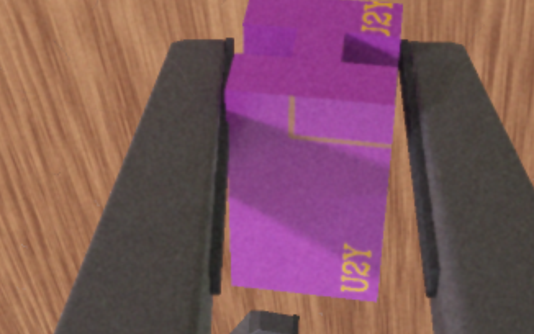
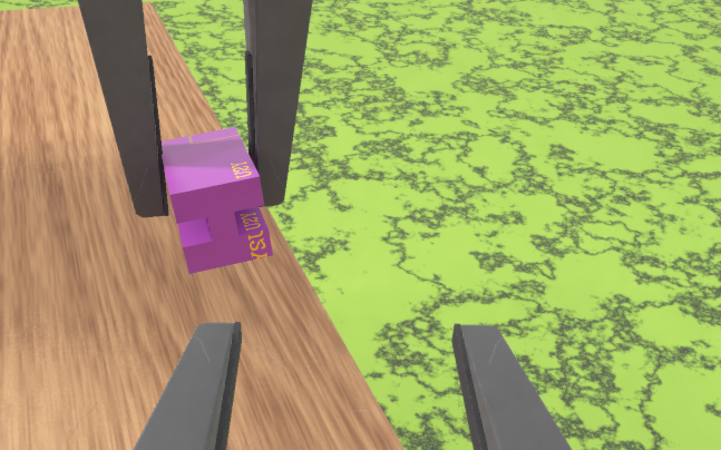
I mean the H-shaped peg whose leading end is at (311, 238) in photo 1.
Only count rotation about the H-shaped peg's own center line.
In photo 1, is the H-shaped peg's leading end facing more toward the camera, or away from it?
away
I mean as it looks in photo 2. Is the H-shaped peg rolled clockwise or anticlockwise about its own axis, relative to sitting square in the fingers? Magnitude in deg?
anticlockwise, 7 degrees
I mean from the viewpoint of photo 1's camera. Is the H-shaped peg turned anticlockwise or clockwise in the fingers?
clockwise
